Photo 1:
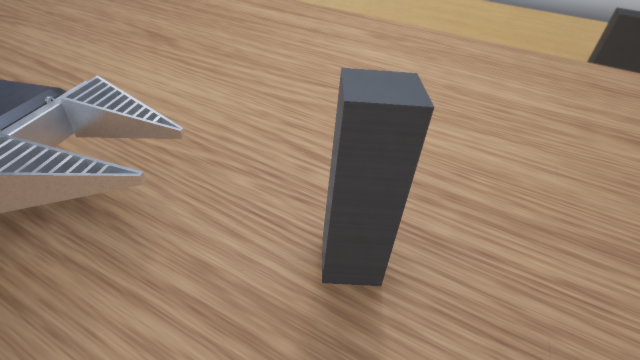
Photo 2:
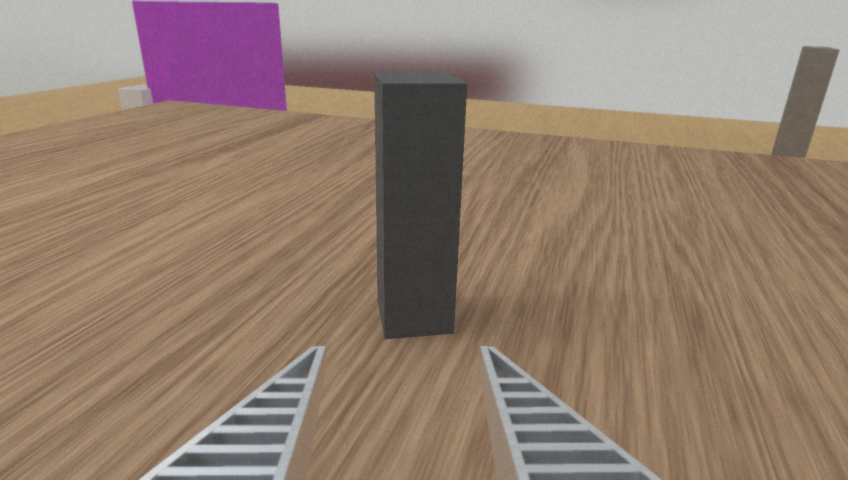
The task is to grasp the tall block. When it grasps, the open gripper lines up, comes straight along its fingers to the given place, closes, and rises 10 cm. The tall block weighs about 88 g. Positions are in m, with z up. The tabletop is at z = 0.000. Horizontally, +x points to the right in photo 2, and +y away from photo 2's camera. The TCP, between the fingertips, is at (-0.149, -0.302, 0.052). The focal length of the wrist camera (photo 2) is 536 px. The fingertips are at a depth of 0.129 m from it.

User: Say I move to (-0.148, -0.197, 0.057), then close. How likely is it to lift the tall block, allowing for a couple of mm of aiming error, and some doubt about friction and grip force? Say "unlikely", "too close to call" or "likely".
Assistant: too close to call

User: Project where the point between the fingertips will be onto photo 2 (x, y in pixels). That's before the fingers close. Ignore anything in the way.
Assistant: (414, 194)

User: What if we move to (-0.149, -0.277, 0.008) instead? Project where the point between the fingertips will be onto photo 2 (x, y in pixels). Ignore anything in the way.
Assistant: (405, 421)

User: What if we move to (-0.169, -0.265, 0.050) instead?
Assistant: (341, 286)

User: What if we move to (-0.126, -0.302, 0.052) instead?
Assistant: (497, 356)

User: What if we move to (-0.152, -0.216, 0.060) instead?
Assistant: (402, 202)

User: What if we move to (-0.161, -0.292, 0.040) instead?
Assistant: (360, 369)

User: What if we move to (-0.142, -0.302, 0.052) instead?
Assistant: (432, 355)

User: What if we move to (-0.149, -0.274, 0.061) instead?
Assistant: (406, 268)
